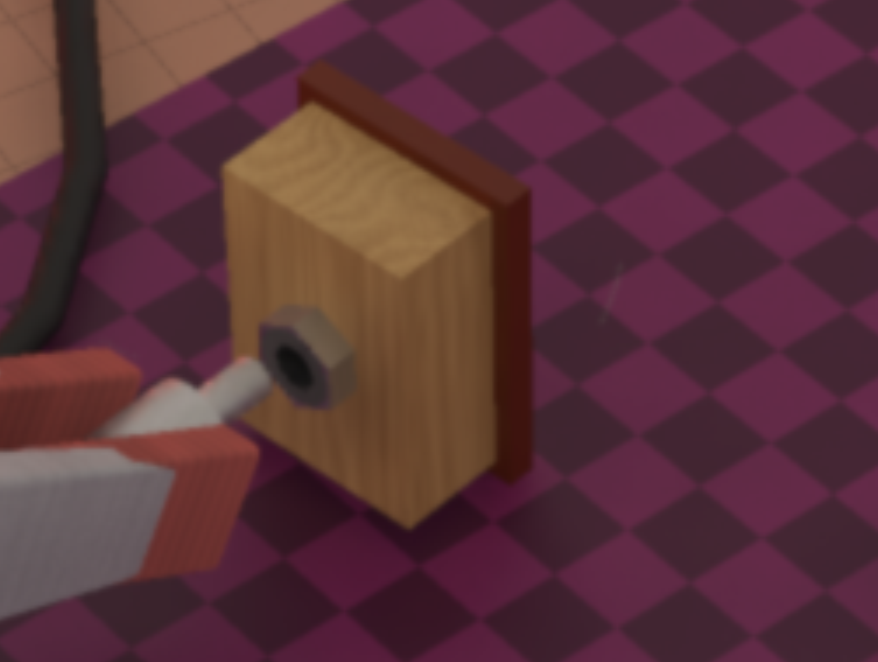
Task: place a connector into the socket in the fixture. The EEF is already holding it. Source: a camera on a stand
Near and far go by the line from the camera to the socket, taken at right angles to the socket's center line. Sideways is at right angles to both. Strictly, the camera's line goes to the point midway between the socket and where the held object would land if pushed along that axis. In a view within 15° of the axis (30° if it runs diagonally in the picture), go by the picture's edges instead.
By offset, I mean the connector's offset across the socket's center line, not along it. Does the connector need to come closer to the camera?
No.
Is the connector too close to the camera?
Yes.
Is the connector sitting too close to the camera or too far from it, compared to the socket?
Too close
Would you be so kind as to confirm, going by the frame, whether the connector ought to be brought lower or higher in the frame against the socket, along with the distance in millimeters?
Lower, 1.8 mm
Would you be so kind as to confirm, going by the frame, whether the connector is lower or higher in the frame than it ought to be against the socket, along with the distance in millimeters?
Higher, 1.8 mm
